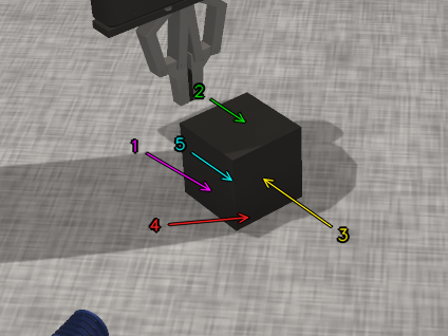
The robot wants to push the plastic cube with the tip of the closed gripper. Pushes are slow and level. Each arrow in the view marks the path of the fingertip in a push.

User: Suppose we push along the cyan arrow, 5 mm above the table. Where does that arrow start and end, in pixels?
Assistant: From (192, 152) to (231, 180)

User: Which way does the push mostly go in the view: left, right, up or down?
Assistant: right

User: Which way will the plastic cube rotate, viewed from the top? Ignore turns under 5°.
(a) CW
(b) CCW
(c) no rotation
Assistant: c
